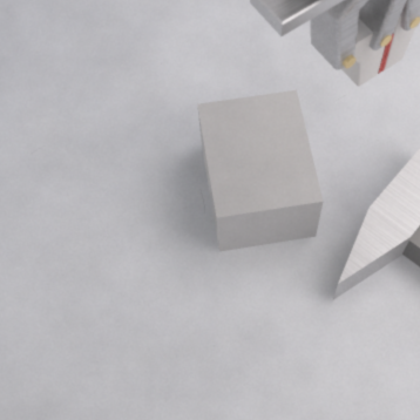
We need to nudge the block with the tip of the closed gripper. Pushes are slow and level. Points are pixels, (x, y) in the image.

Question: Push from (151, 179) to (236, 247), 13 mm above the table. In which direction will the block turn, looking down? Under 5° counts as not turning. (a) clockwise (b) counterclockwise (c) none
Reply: b
